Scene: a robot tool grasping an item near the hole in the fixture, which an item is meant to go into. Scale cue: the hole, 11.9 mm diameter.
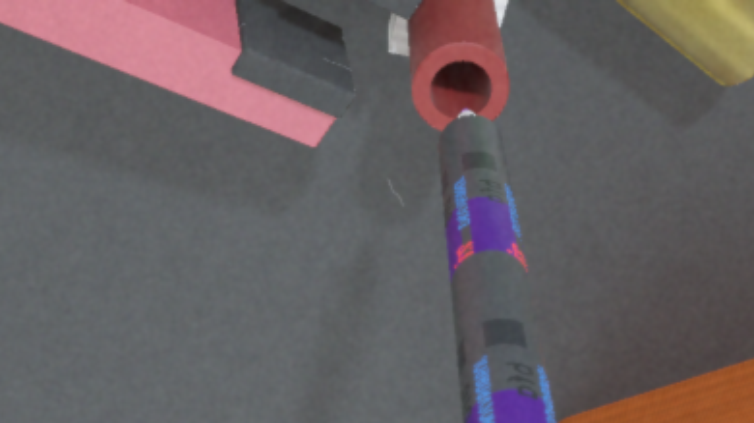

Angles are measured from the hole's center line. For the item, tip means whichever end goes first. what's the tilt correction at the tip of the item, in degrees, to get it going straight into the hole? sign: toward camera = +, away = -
+6°
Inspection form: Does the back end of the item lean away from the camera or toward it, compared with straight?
The back end leans 6° toward the camera.
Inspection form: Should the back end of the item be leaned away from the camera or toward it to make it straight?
The back end should be leaned 6° away from the camera.
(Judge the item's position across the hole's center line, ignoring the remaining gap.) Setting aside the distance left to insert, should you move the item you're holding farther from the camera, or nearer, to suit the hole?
Farther
